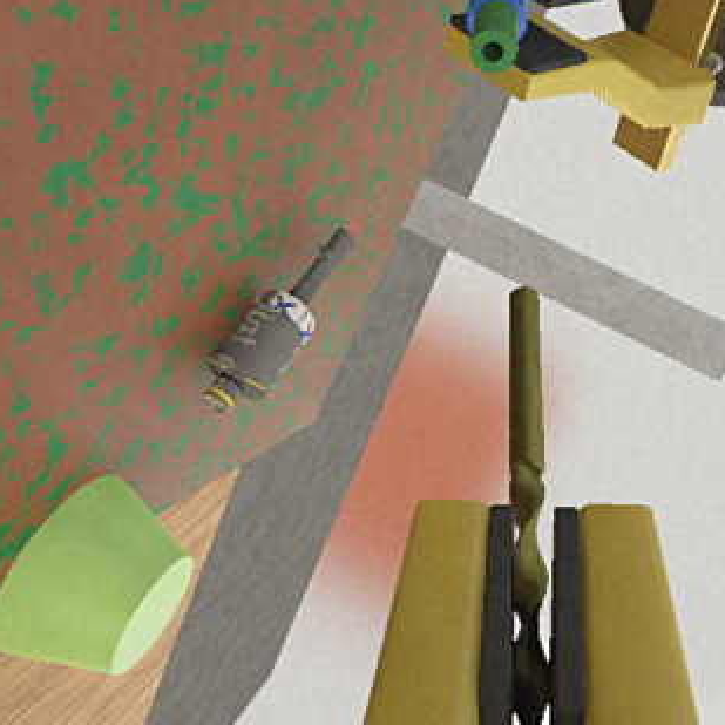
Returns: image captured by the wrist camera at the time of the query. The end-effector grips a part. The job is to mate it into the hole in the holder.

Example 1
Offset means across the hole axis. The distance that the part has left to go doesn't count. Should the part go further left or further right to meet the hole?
left

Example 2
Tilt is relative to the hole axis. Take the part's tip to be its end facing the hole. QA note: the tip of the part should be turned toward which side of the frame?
Right

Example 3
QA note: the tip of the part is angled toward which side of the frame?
Left

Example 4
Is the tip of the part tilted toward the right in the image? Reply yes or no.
no

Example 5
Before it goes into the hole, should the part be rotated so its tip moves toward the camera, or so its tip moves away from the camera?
It should be rotated so its tip moves away from the camera.

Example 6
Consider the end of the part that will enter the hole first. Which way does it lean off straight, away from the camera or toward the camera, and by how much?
Toward the camera, 6°
